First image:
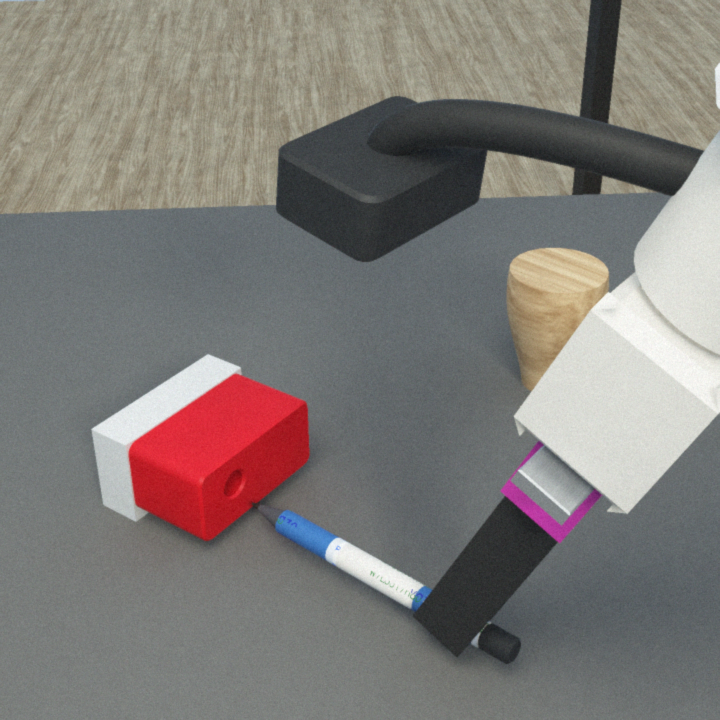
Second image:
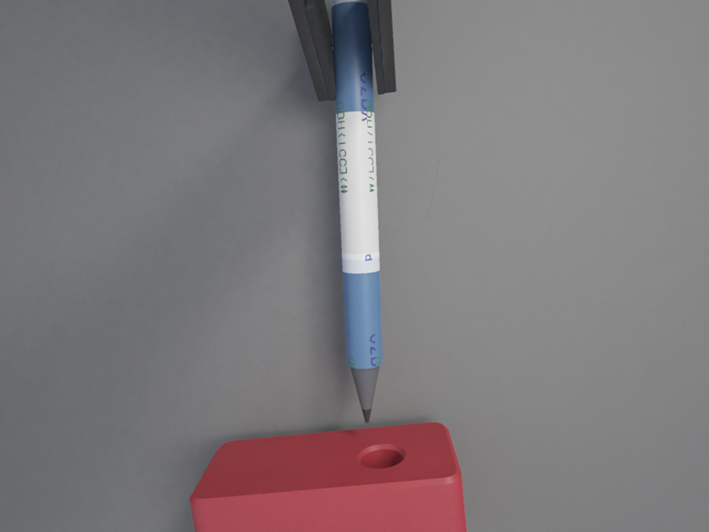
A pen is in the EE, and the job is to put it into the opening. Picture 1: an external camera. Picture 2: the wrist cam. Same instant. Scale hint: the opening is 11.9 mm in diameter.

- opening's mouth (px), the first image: (235, 484)
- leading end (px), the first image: (252, 503)
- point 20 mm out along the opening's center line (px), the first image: (271, 501)
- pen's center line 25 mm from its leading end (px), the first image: (295, 528)
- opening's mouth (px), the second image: (381, 455)
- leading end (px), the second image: (367, 422)
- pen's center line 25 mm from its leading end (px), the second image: (363, 341)
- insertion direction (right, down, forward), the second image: [0.11, 0.98, 0.15]
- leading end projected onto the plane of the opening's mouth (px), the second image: (369, 440)
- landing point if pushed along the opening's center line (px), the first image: (241, 498)
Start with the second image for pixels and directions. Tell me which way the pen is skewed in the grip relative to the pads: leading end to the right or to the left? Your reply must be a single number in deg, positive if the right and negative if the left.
-4
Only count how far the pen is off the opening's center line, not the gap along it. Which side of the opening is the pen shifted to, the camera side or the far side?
The far side, 10.2 mm.
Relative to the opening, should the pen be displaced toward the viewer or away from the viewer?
Toward the viewer
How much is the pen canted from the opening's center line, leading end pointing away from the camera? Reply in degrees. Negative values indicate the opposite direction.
0
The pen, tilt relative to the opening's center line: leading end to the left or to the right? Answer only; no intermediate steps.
left
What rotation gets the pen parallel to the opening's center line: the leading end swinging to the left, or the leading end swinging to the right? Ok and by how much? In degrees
4 degrees right
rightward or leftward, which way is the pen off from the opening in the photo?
leftward
